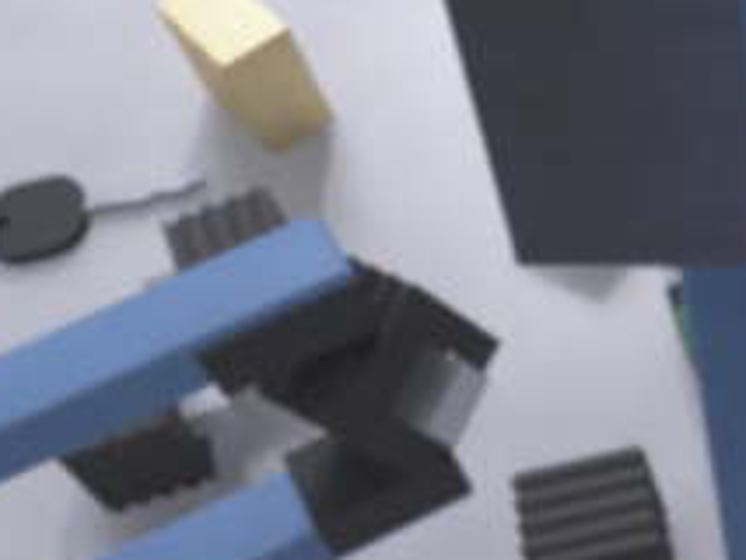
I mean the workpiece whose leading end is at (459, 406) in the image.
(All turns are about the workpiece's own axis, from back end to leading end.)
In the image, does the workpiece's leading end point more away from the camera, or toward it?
Toward
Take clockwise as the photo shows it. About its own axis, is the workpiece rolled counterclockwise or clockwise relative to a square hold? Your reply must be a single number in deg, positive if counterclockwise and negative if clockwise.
28
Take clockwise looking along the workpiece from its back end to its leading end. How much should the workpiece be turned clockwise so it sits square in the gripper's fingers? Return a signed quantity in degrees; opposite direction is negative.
-28
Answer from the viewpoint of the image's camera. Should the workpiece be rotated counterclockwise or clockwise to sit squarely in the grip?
Clockwise
